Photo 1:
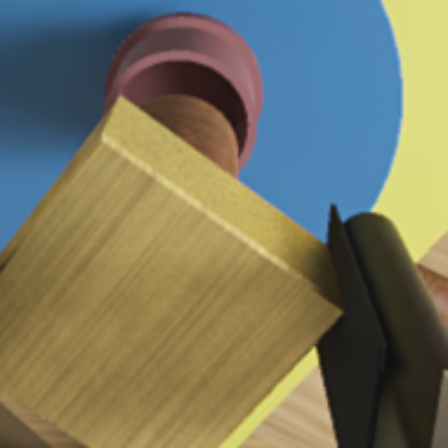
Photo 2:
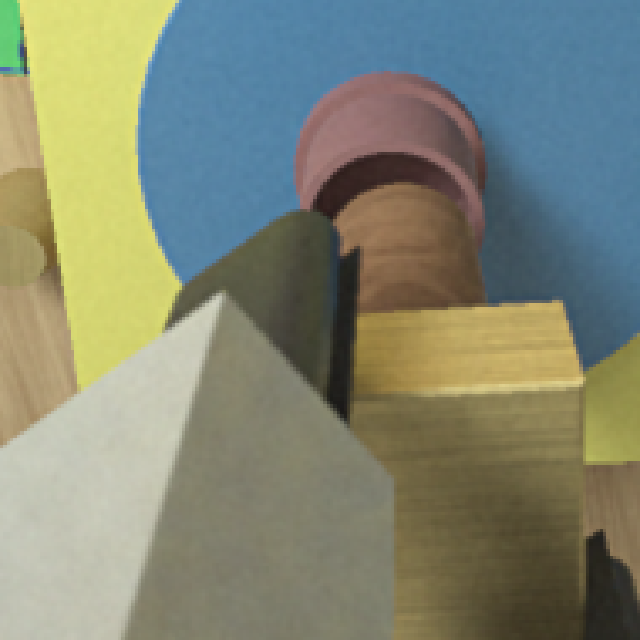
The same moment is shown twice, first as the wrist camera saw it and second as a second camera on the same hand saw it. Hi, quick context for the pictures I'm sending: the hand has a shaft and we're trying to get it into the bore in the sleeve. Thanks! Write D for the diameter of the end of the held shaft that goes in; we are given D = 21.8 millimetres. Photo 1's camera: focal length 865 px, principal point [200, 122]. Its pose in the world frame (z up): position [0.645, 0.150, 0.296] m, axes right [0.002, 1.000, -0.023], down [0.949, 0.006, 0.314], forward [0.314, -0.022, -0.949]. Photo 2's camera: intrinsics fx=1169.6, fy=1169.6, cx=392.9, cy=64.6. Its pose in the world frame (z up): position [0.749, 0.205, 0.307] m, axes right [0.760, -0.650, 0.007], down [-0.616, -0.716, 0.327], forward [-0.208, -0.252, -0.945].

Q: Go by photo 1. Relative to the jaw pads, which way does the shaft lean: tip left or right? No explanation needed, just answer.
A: Right

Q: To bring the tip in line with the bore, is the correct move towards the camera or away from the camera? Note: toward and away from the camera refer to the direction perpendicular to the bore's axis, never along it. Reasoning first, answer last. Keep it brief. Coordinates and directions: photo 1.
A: Photo 1: tip at [175, 154], bore at [179, 126]
Photo 2: tip at [401, 251], bore at [390, 227]
Let g be the gap along the axis, d the offset away from photo 1's camera, and s the offset to the right in photo 1
s ≈ 0.1 mm
In photo 1 it looks 4.9 mm out along the axis: 0.32 g + 0.95 d = 4.9
In photo 2 it looks 3.5 mm out along the axis: 0.45 g - 0.47 d - 0.76 s = 3.5
Solving: g = 9.9 mm, d = 1.8 mm
Answer: Towards

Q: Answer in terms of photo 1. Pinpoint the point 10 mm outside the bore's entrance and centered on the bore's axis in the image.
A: [176, 144]

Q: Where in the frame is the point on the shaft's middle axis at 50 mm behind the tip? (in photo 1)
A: [144, 301]

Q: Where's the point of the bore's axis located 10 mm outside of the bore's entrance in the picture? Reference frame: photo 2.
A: [391, 258]

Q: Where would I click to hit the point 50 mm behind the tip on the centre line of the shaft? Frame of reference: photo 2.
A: [415, 487]

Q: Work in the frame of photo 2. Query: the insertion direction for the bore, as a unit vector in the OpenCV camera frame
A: [-0.01, -0.33, 0.95]

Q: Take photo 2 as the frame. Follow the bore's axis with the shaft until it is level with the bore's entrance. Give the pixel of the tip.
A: [400, 221]

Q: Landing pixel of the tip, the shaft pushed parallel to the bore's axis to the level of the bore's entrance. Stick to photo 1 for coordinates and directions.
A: [178, 135]
